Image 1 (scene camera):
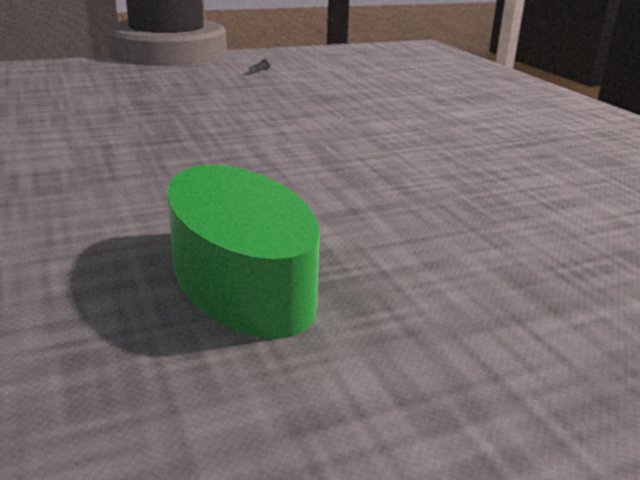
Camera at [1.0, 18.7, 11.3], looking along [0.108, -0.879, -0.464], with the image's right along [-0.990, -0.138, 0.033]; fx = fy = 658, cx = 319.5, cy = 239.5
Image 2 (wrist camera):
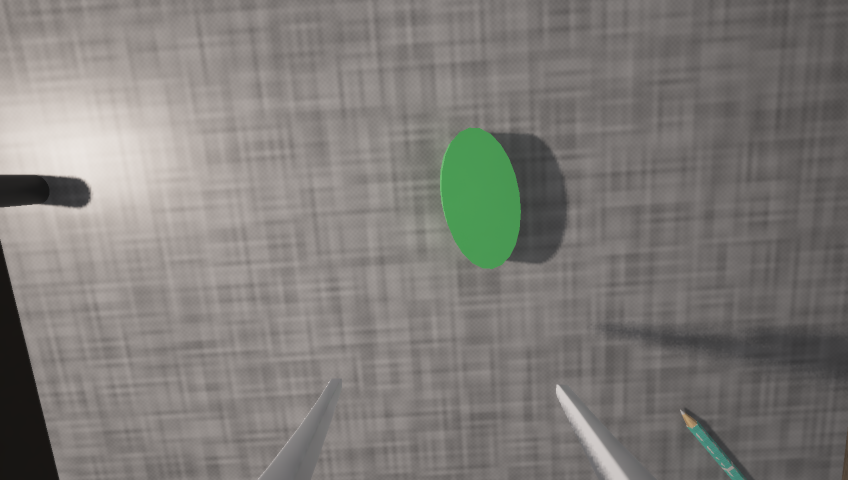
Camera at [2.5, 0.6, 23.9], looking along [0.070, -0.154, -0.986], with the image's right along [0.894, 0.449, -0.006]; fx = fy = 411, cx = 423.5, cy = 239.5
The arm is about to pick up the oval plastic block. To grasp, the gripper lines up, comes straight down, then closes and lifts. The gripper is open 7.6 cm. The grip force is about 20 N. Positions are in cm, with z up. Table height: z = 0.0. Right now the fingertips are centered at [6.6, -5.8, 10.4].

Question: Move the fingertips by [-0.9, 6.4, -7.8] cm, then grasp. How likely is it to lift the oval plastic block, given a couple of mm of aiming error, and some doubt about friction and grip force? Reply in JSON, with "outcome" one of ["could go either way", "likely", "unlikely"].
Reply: {"outcome": "could go either way"}
